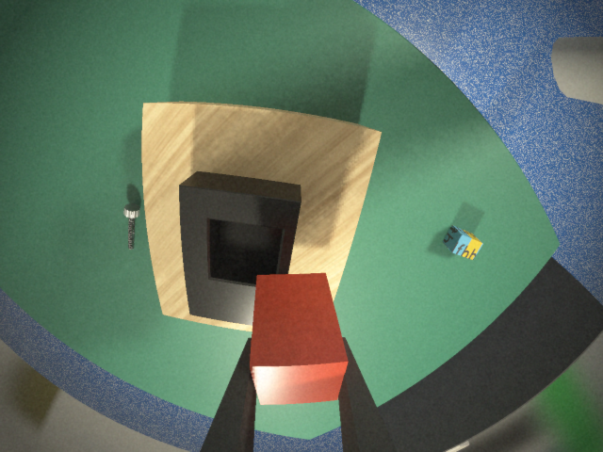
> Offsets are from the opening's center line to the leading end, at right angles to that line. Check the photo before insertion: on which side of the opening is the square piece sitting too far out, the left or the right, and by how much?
The right, 27.4 mm
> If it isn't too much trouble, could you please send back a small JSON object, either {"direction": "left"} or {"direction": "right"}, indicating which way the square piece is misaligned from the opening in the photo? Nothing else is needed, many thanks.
{"direction": "right"}
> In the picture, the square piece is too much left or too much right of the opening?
Too much right
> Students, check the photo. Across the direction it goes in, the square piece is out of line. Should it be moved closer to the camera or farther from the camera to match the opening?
Closer
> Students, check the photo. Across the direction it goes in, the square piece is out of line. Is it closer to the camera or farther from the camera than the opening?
Farther
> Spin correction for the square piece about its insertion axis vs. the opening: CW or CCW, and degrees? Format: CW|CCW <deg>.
CW 9.1
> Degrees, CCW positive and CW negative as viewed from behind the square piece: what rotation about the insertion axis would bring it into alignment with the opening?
-9.1°
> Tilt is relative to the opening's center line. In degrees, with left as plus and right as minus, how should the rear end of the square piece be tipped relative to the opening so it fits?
+3.5°
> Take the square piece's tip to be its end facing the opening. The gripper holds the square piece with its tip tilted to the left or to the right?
The tip is tilted to the left.
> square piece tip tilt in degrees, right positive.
-3.5
